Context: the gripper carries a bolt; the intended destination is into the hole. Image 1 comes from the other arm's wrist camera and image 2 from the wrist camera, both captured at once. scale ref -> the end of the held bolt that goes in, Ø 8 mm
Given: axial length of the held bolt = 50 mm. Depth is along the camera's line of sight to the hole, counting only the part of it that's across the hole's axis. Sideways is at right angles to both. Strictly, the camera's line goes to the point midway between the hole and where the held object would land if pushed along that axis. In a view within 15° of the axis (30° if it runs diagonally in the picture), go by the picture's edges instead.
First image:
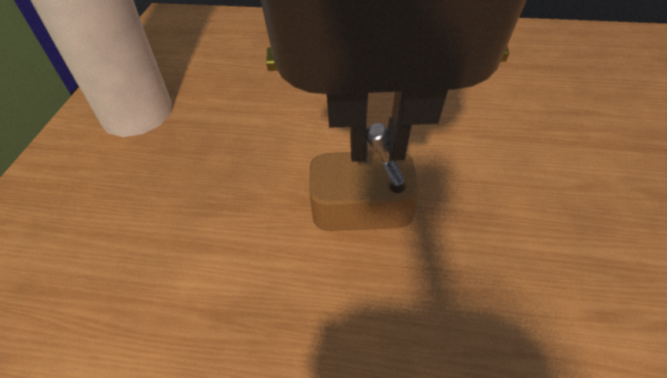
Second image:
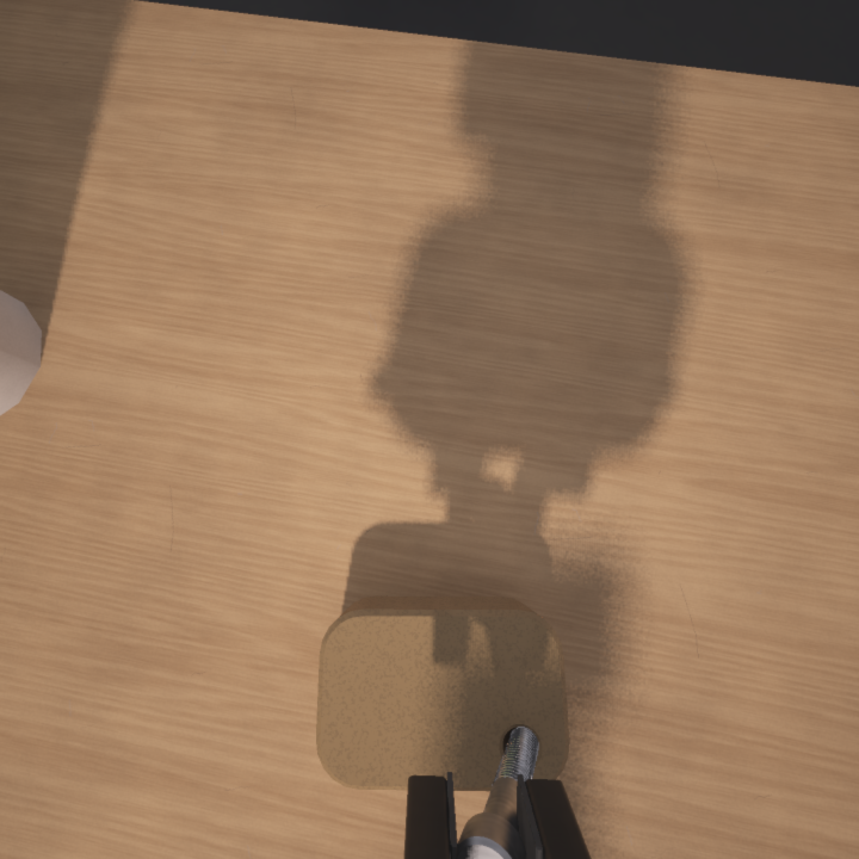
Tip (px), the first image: (398, 181)
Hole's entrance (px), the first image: (397, 186)
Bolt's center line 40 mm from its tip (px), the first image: (380, 141)
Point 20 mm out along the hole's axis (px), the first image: (399, 164)
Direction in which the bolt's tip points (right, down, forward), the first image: [0.37, 0.55, 0.75]
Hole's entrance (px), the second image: (520, 747)
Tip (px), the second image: (524, 741)
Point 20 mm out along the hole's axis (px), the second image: (537, 786)
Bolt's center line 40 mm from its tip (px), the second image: (495, 842)
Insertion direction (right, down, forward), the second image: [0.02, 0.23, 0.97]
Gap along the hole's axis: 2 mm
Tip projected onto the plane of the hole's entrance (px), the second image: (522, 738)
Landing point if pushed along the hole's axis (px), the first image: (397, 183)

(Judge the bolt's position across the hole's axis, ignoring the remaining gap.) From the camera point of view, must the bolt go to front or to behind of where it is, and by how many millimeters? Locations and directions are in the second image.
To behind, 2 mm

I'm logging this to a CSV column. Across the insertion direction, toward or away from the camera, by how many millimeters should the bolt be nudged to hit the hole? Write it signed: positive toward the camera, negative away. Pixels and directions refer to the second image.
-2

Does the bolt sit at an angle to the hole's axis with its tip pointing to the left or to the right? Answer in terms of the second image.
Right

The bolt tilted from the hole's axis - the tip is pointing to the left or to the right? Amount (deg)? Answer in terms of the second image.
Right, 19 degrees
